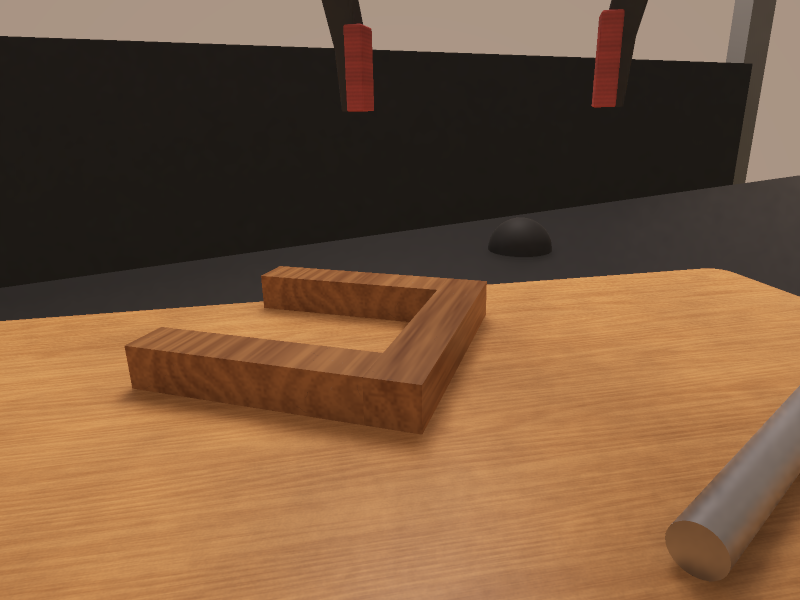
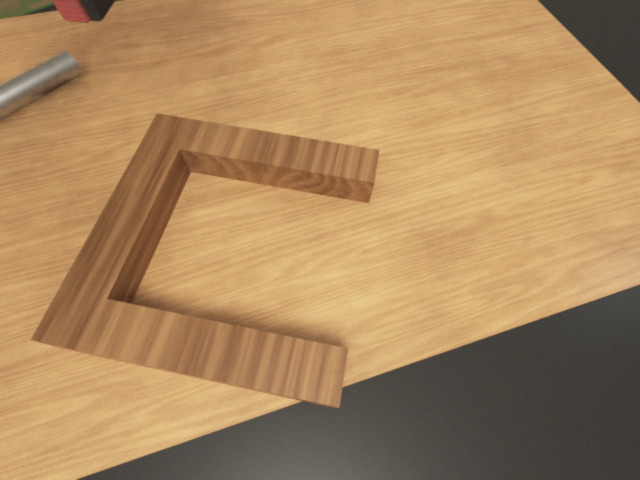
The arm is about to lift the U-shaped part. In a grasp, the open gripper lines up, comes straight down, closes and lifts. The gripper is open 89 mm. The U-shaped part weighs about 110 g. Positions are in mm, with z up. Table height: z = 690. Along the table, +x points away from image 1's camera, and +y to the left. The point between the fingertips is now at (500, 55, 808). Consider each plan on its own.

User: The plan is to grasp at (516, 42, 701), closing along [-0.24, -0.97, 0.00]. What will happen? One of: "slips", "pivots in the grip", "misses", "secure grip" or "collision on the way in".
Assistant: secure grip

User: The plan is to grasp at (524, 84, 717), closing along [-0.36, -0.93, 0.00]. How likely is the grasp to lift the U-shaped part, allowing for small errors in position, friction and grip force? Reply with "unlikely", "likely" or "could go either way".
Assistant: unlikely

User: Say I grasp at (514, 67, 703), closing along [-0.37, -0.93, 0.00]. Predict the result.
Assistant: It's held firmly, and lifts cleanly.
